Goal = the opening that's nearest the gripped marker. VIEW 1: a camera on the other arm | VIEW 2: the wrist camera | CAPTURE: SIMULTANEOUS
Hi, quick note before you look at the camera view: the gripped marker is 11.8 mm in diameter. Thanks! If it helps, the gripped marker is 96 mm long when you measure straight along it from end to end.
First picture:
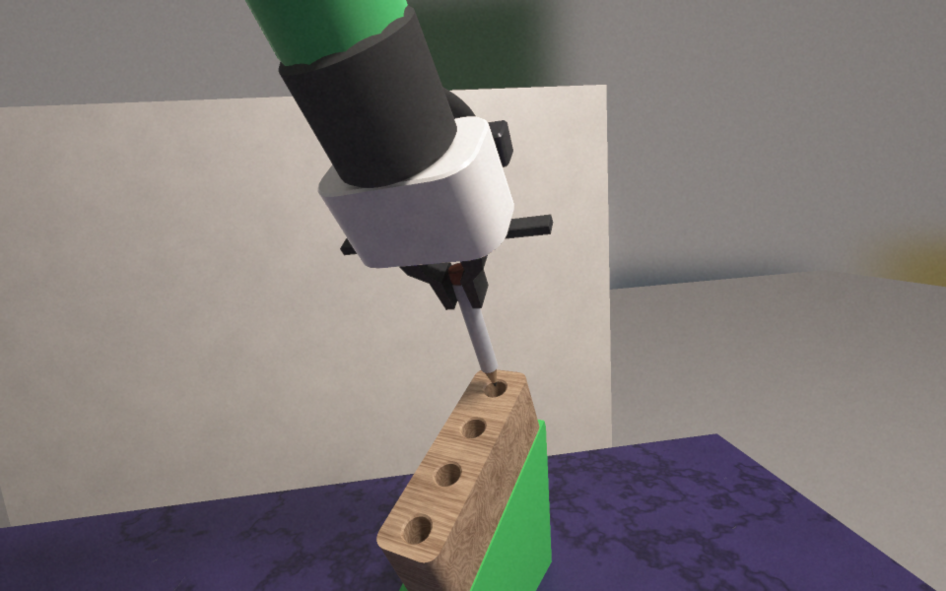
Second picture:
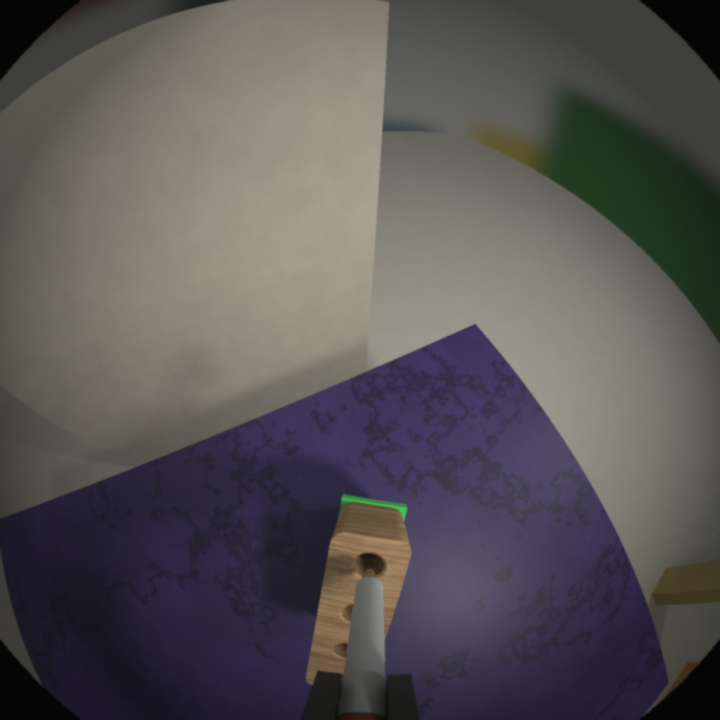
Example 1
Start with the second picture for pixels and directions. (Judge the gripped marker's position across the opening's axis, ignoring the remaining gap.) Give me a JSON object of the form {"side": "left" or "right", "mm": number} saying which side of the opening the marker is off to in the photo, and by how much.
{"side": "right", "mm": 1}
